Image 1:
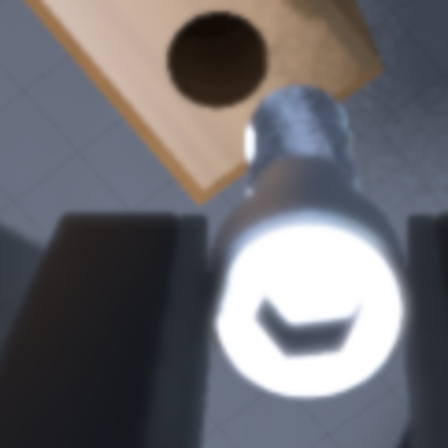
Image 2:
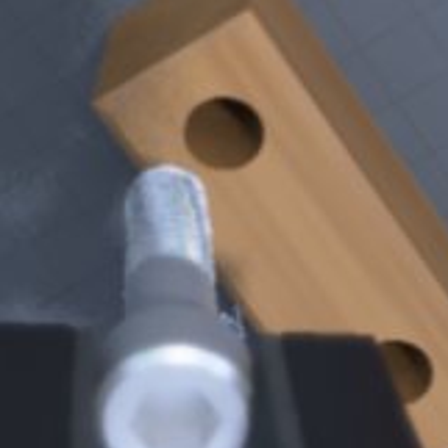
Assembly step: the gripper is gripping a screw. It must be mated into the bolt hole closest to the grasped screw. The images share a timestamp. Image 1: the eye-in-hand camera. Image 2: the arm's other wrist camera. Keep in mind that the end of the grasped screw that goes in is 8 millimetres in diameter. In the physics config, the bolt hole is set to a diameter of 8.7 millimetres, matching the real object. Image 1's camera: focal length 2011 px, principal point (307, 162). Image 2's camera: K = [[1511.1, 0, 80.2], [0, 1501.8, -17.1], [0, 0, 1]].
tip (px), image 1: (299, 131)
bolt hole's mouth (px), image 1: (217, 60)
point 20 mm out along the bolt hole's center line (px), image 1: (232, 142)
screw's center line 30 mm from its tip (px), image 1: (306, 281)
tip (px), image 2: (165, 200)
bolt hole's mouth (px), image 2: (223, 133)
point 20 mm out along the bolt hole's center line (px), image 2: (220, 218)
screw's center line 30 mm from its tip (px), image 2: (173, 384)
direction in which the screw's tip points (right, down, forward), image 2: [0.03, -0.35, 0.94]
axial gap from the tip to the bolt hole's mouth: 17.4 mm
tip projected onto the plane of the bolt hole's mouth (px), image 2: (174, 128)
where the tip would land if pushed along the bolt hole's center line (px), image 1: (280, 60)
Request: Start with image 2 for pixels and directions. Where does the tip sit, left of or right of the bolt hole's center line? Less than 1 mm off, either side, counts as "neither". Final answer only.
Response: left
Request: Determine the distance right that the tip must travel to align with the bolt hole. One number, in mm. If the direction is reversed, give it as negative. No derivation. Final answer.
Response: 5.3
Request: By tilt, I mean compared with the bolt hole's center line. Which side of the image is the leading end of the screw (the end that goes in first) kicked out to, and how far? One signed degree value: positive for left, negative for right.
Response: 4°
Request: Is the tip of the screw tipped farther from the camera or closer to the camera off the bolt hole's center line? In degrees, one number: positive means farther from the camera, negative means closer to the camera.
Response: -2
